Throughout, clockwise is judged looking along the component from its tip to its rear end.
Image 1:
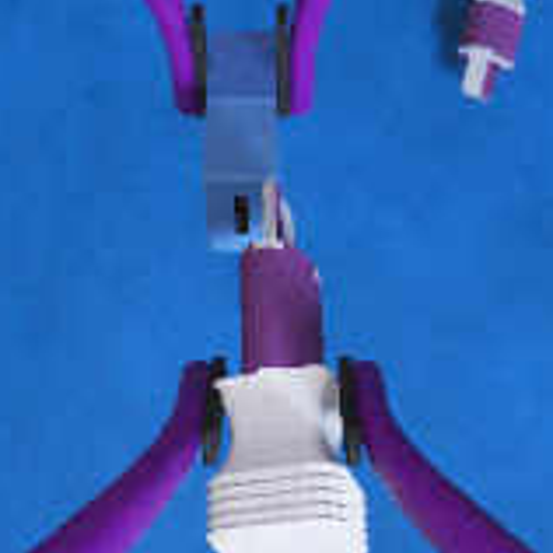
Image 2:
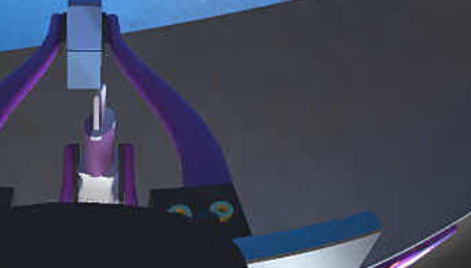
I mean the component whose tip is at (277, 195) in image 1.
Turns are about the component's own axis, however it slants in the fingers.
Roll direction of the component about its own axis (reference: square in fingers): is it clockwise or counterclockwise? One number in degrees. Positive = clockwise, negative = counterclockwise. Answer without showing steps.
+15.4
